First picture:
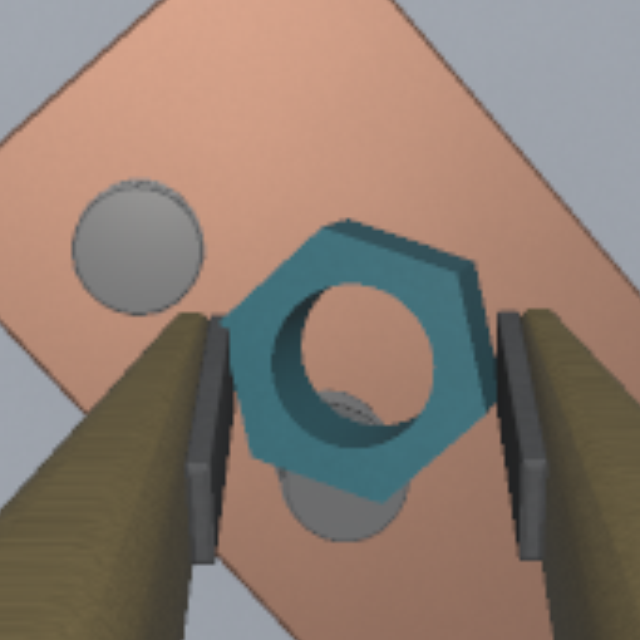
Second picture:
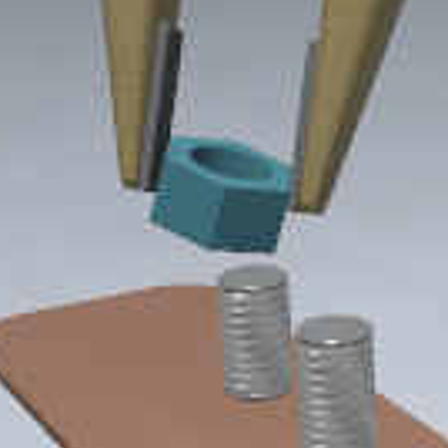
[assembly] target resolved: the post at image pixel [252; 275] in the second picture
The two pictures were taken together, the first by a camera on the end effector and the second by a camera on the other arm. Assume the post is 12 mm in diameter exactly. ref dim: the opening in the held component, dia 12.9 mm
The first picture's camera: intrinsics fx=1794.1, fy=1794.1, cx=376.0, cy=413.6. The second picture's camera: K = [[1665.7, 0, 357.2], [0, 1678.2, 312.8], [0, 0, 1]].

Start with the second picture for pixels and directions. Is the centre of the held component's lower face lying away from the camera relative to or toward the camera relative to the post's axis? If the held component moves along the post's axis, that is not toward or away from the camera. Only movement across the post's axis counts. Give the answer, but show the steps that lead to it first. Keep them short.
The second picture: leading end at (215, 225), post at (252, 275)
The first picture: leading end at (377, 349), post at (347, 482)
Let g be the gap along the axis, d the offset away from the second picture's camera, and s the offset to the right in the second picture
s ≈ -5.4 mm
In the second picture it looks 7.9 mm out along the axis: 0.95 g + 0.32 d = 7.9
In the first picture it looks -8.6 mm out along the axis: 0.21 g + 0.96 d - 0.16 s = -8.6
Solving: g = 12.6 mm, d = -12.6 mm
So: Toward
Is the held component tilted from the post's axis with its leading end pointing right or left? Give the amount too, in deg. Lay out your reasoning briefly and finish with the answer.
Leading end at (215, 225)
10 mm back along its center line: (231, 164)
If it were straight, that would be at (210, 161)
The difference has a component of 19.9 px right
At about 6.7 px/mm, that's 19.9 / 6.7 = 3.0 mm
Its rear end leans asin(3.0 / 10) = 17° that way, so its leading end points left
So: Left, 17 degrees
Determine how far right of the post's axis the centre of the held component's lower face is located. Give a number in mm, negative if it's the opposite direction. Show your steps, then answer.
Leading end at (215, 225), post at (252, 275)
Gap along the axis ≈ 12.6 mm
Pushed straight on, it lands at (220, 304)
Its miss has a component of 34.1 px left
Scale that way ≈ 6.34 px/mm
Offset = 34.1 / 6.34 = 5.4 mm
So: -5.4
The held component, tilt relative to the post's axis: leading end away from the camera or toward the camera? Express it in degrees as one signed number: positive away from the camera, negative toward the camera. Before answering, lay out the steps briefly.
If it were straight, the held component would be seen about 73° from end-on
It's seen about 69° from end-on
Its rear end leans 73 - 69 = 4° toward the camera, so its leading end points away from the camera
So: 4
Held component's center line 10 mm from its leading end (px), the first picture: (352, 366)
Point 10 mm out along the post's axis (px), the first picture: (358, 504)
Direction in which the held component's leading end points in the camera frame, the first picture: [0.19, -0.17, 0.97]
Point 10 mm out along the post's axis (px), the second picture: (249, 215)
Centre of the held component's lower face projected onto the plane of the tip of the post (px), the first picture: (360, 332)
